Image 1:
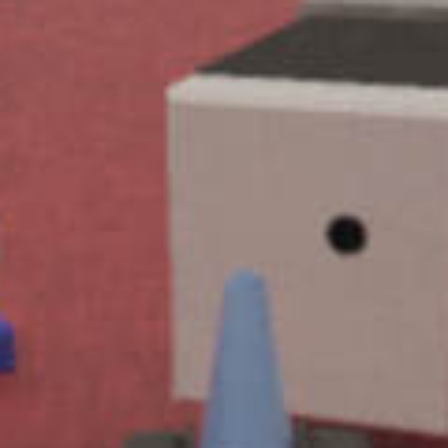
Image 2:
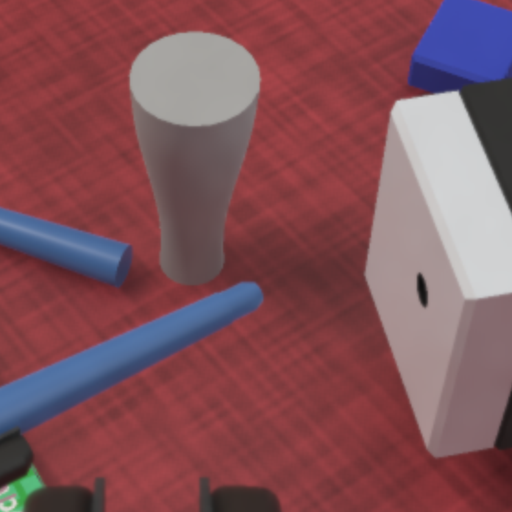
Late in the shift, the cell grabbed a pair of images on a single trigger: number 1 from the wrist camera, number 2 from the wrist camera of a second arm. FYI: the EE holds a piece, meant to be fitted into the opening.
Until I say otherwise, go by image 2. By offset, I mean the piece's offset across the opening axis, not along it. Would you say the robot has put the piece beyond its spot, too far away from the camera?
Yes
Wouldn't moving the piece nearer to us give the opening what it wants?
Yes
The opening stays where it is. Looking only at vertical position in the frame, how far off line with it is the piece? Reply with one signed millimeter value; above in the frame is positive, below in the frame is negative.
+4.1 mm
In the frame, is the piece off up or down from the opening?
up
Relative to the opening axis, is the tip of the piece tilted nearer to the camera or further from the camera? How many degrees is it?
Further, 13 degrees
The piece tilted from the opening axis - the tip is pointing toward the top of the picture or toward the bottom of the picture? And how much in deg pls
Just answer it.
Up, 15 degrees
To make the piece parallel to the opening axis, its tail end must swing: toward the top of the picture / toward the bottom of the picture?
Up
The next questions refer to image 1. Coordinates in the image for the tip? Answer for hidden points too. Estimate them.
(246,287)
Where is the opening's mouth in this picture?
(346,235)
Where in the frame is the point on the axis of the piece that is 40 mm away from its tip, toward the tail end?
(246,425)
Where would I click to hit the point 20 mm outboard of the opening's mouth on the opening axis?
(298,283)
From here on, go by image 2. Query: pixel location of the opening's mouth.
(422,290)
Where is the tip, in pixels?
(257,292)
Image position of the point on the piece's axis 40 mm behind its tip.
(32,400)
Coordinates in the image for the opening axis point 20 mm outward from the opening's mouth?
(298,311)
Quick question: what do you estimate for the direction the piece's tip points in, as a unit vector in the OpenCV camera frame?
[0.86, -0.42, 0.29]
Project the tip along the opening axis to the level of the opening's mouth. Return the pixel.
(414,265)
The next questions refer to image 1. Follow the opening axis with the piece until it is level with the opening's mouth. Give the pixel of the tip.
(312,226)
